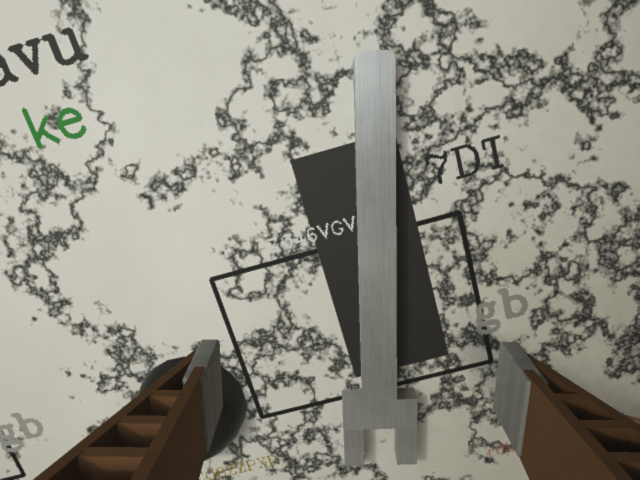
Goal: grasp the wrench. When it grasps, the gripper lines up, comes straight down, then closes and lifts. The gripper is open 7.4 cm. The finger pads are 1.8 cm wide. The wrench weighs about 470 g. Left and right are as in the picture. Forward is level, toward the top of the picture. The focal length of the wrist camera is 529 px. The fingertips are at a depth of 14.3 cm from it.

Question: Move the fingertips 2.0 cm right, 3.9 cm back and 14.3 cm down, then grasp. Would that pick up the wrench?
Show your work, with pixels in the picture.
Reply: Open fingertips: (310, 298) and (445, 299)
Their height above the table: 0.8 cm
Way in: clear.
The fingers overlap it by 0.4 cm from their tips.
Width at the pads: 2.0 cm
Once gripped, the pads press on it head-on.
Weight: about 470 g
Center of mass: (377, 297), 0.0 cm horizontally from the middle of where it's gripped
The pads can hold that.
Answer: Yes.

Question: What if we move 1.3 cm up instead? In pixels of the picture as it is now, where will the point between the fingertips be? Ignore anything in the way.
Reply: (361, 401)
